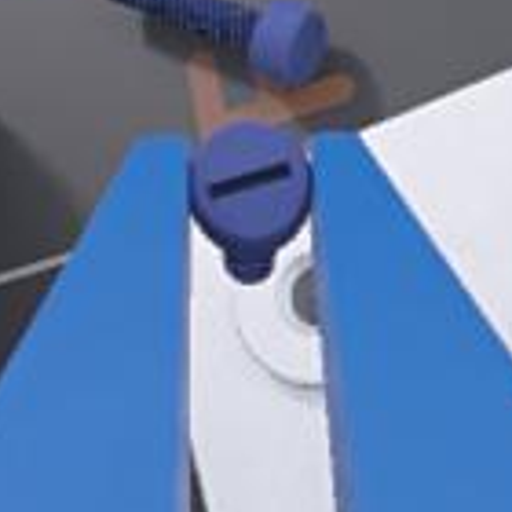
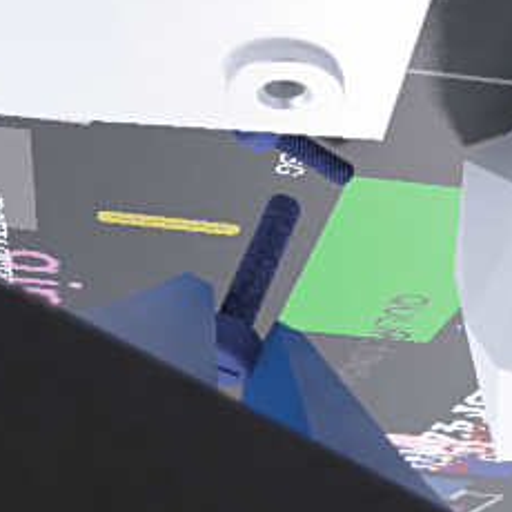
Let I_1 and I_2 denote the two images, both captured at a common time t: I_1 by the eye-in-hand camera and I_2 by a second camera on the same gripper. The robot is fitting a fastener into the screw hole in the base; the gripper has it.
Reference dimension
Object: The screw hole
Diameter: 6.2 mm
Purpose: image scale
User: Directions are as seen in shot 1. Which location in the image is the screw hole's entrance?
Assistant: (315, 292)
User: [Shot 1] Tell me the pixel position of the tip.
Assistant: (249, 258)
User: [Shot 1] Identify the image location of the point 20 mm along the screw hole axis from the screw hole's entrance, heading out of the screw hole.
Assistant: (245, 231)
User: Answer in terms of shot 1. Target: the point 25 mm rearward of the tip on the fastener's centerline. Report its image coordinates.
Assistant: (250, 190)
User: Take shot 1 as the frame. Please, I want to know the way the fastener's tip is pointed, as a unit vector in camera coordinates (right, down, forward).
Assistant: [0.03, 0.41, 0.91]
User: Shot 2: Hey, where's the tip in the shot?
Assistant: (285, 204)
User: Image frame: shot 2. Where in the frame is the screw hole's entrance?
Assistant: (284, 95)
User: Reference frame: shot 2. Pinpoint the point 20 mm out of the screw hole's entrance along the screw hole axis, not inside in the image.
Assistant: (279, 216)
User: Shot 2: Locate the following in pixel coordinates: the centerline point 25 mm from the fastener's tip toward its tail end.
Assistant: (223, 347)
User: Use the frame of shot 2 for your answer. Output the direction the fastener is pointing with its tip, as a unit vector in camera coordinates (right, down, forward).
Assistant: [0.36, -0.77, 0.52]
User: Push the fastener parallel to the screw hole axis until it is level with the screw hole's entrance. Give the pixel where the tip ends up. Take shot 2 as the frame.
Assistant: (289, 87)
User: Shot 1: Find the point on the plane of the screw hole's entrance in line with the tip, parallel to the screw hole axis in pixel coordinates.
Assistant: (316, 314)
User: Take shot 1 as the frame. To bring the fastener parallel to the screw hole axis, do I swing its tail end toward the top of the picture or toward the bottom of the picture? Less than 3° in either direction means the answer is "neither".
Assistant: Up
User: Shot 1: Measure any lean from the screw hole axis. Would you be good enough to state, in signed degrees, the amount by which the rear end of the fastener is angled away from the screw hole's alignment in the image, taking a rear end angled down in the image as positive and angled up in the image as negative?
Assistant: +6°
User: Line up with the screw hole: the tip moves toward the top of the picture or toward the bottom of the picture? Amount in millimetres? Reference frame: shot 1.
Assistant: Up, 2.2 mm
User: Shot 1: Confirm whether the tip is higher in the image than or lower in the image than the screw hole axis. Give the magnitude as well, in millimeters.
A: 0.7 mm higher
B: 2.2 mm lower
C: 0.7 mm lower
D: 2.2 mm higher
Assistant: B
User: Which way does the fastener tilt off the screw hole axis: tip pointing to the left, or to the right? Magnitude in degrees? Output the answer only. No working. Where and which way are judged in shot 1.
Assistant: Left, 20°
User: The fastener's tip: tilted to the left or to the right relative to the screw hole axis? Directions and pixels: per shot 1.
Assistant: Left
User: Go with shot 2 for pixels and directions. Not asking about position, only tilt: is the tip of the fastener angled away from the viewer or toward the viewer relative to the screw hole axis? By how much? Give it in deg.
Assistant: Away, 12°
